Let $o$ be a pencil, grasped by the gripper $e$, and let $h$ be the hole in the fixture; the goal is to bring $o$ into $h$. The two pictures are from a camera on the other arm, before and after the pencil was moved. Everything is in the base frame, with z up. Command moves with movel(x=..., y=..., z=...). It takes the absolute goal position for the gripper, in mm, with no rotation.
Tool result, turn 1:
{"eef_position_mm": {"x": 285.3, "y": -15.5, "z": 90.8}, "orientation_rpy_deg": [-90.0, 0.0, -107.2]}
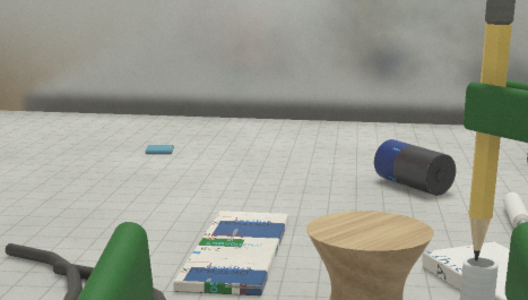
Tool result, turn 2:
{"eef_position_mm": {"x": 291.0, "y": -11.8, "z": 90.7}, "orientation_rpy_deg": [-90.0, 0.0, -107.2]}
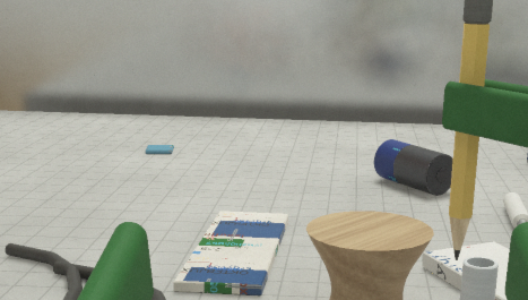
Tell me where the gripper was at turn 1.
{"x": 285.3, "y": -15.5, "z": 90.8}
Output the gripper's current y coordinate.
-11.8
